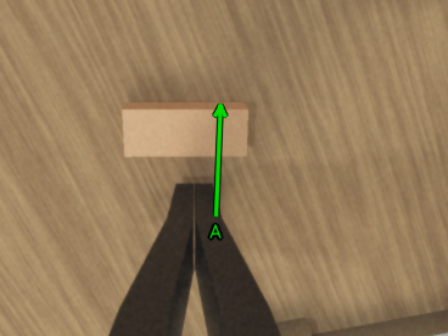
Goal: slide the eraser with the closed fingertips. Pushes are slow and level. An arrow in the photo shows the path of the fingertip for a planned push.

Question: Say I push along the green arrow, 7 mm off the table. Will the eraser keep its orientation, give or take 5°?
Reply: No
